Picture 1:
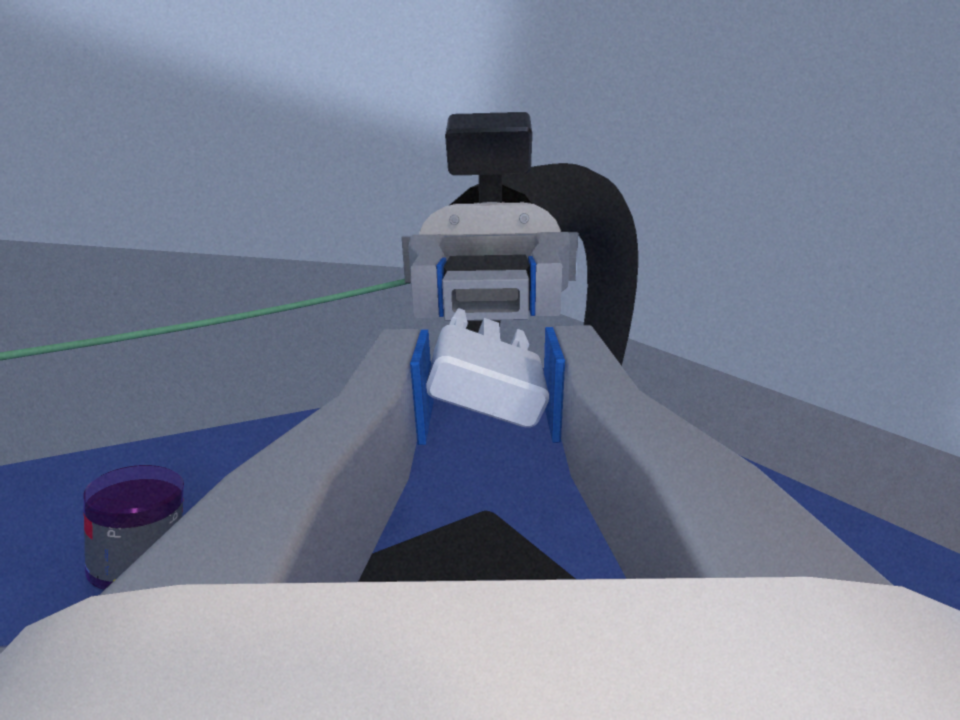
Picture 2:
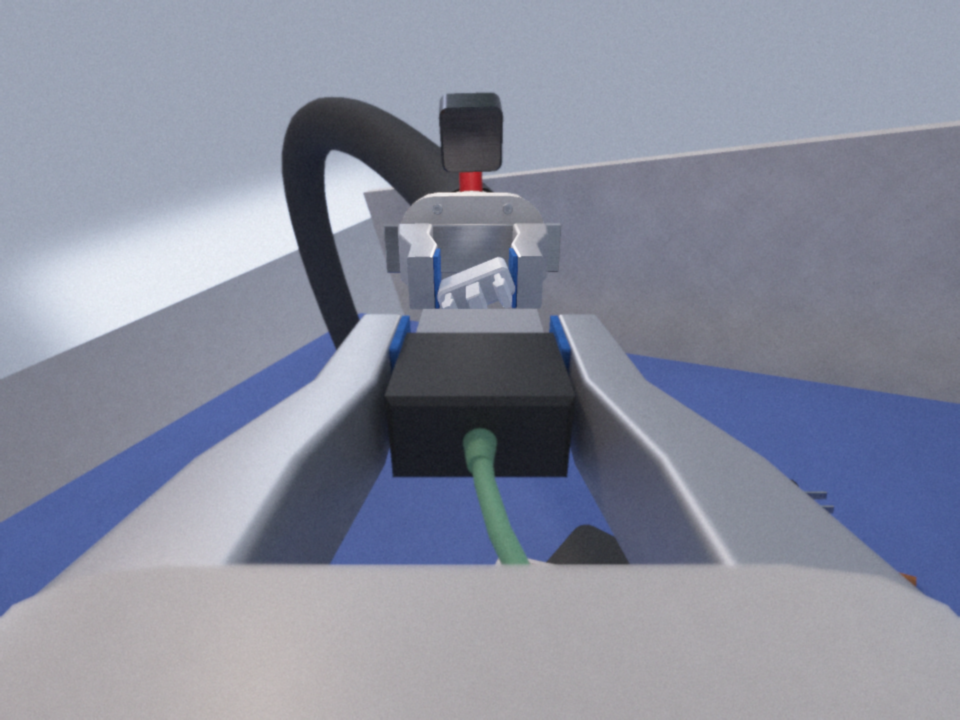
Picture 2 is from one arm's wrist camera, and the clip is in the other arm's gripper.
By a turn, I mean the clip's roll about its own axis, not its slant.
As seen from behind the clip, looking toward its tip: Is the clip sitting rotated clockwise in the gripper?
yes
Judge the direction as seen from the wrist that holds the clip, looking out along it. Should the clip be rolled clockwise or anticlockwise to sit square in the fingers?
anticlockwise
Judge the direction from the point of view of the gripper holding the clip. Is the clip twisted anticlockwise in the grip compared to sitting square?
no
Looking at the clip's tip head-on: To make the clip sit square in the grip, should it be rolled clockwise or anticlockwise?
clockwise
